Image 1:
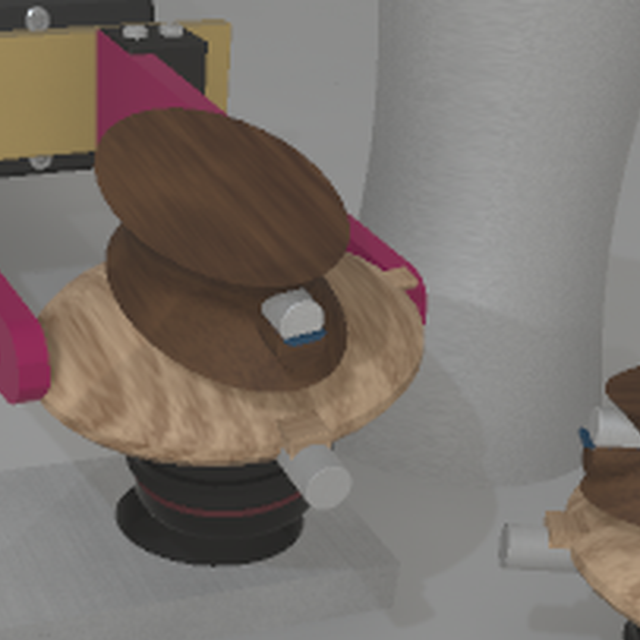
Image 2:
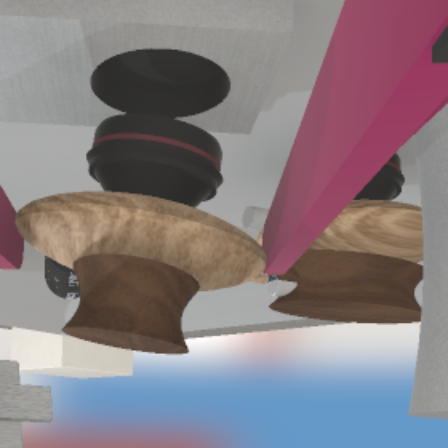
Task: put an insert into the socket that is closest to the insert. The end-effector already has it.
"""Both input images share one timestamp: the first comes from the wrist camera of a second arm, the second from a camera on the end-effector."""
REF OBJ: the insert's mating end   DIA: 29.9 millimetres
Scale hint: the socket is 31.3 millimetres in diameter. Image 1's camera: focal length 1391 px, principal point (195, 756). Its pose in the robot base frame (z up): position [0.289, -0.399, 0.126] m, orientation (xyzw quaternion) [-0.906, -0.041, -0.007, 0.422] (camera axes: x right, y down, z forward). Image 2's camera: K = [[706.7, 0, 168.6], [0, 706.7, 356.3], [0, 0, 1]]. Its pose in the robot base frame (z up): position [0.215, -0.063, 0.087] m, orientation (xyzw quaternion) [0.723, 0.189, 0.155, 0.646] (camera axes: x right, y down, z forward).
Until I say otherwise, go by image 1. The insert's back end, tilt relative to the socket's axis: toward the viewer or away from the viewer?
Toward
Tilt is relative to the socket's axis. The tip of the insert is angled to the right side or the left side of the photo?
It is angled to the right side.
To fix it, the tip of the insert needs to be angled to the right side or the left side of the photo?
It needs to be angled to the left side.
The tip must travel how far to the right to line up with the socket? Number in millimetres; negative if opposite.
-3.0
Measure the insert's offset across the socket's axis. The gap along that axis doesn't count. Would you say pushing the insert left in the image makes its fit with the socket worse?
No
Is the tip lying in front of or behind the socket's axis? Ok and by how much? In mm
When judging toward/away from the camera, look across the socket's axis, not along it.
In front, 5.9 mm
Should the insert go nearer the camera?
No
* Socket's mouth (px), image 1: (209, 515)
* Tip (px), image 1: (230, 483)
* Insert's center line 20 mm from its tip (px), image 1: (224, 371)
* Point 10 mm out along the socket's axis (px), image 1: (212, 461)
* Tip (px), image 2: (159, 139)
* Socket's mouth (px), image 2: (160, 86)
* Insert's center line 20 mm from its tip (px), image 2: (145, 224)
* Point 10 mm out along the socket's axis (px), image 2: (159, 129)
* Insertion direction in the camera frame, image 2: [0.02, -0.99, 0.12]
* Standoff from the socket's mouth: 9.5 mm
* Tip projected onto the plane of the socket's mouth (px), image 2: (160, 101)
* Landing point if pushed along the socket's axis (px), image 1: (226, 535)
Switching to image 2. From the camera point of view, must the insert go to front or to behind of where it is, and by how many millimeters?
To front, 6.6 mm
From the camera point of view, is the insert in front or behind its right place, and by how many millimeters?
Behind, 6.6 mm
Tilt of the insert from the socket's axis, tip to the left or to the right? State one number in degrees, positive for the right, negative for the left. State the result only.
8
